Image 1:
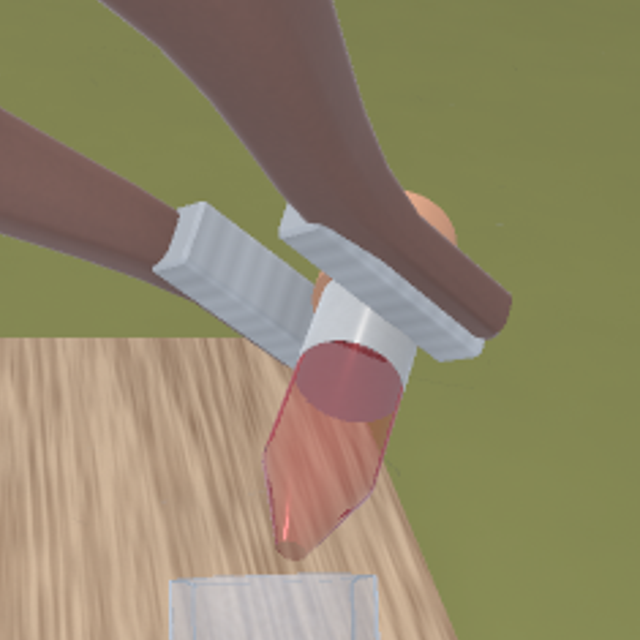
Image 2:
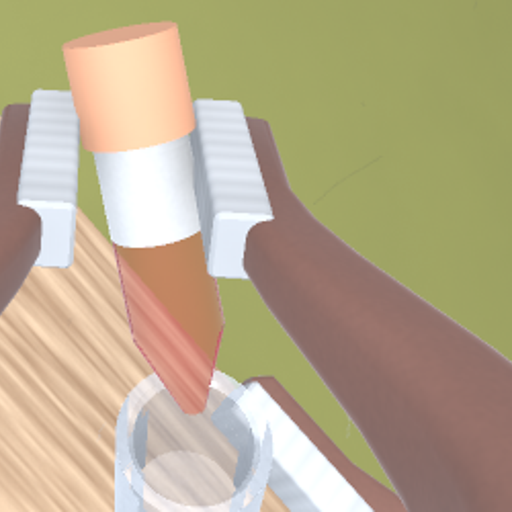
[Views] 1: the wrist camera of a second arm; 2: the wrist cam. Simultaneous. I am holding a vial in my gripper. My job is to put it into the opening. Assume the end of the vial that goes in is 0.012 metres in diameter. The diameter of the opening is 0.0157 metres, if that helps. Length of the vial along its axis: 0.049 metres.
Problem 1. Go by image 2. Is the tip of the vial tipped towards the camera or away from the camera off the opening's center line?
towards
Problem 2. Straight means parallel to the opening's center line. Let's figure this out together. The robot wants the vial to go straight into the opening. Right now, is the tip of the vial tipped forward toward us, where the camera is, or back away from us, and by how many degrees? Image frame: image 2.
Forward toward us, 35 degrees.
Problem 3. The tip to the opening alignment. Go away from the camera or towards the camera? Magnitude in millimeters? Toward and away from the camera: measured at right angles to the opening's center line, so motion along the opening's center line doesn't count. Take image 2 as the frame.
towards, 2.6 mm
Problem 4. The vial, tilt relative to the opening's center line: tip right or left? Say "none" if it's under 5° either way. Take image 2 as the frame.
right
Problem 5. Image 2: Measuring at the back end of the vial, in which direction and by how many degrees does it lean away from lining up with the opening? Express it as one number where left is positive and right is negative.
+17°
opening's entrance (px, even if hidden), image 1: [272, 579]
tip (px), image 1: [291, 551]
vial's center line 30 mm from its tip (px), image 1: [360, 347]
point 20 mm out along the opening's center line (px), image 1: [266, 375]
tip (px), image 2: [193, 408]
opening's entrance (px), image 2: [193, 438]
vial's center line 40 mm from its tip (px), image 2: [133, 108]
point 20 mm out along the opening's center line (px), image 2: [203, 361]
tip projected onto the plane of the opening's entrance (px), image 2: [192, 418]
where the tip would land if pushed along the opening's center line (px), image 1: [291, 579]
